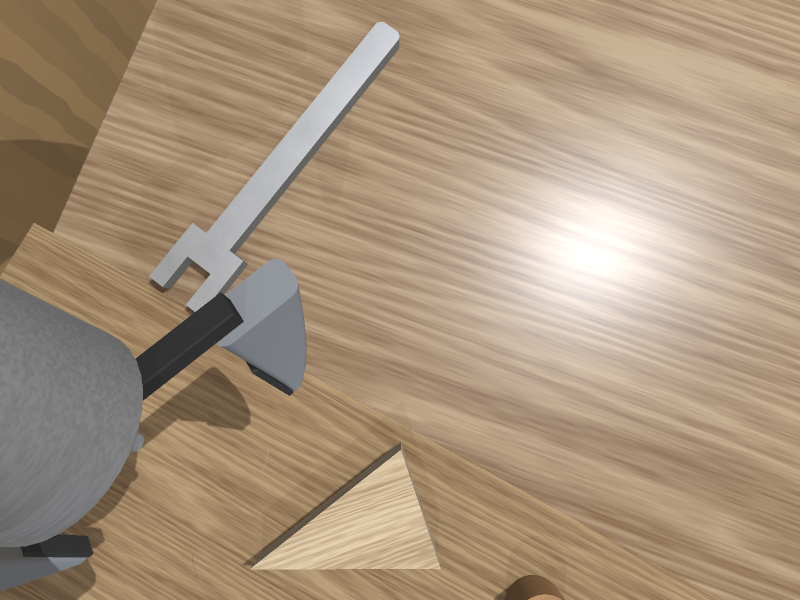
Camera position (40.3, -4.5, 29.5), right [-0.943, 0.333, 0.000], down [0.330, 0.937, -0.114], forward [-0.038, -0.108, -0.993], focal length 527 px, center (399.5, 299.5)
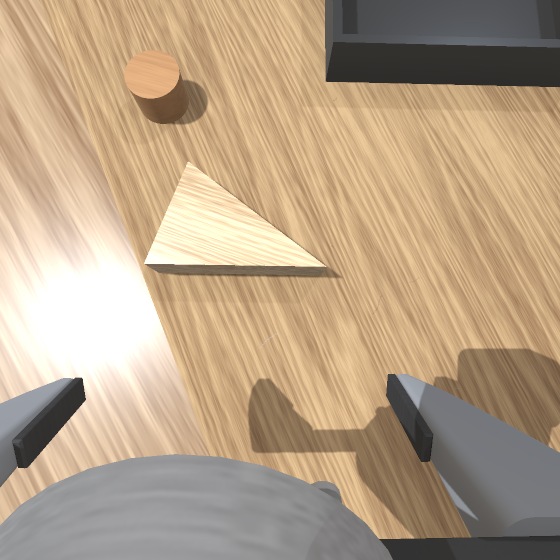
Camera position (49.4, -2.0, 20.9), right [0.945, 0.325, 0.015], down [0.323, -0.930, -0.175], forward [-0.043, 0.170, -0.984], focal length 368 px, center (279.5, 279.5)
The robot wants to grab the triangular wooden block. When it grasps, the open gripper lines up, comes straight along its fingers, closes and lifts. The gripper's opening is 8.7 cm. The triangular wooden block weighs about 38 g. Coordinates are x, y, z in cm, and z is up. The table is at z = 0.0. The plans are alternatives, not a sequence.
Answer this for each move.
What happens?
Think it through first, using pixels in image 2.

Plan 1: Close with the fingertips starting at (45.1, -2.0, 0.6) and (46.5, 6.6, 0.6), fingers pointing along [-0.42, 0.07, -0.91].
Open fingertips: (199, 319) and (275, 187)
Their height above the table: 0.6 cm
Way in: clear.
The fingers overlap it by 2.1 cm from their tips.
Width at the pads: 3.4 cm
Once gripped, the pads press on it about 20° from head-on.
Weight: about 38 g
Center of mass: (222, 236)
The pads can hold that.
Answer: It's held firmly, and lifts cleanly.

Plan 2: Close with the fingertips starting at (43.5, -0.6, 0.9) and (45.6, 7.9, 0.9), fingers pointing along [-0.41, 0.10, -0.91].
Open fingertips: (180, 285) and (267, 161)
Their height above the table: 0.9 cm
Way in: clear.
The fingers overlap it by 1.8 cm from their tips.
Width at the pads: 4.3 cm
Once gripped, the pads press on it about 20° from head-on.
Weight: about 38 g
Center of mass: (222, 236)
The pads can hold that.
Answer: It's held firmly, and lifts cleanly.

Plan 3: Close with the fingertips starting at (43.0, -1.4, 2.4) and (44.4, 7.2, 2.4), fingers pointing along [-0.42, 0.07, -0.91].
Open fingertips: (158, 292) and (243, 152)
Their height above the table: 2.4 cm
Way in: clear.
The fingers overlap it by 0.2 cm from their tips.
They meet a corner or a slope.
That's too steep for friction to hold.
Answer: It slips out of the fingers as they lift.
